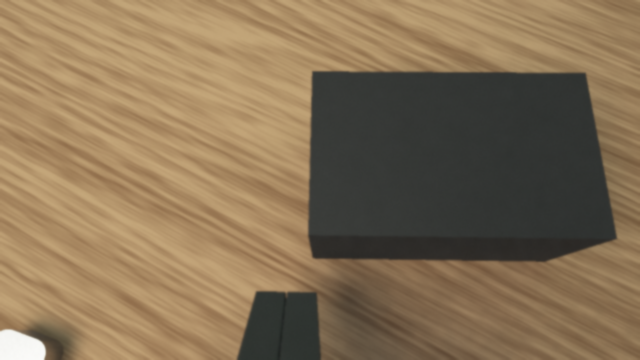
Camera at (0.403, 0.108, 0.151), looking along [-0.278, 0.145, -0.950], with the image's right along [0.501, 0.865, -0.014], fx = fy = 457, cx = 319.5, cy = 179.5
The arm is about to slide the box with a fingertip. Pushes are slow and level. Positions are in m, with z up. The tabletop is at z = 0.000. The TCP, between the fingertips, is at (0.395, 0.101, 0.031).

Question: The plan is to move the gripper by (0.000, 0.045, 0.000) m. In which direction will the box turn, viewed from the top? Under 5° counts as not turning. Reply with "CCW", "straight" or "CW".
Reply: straight
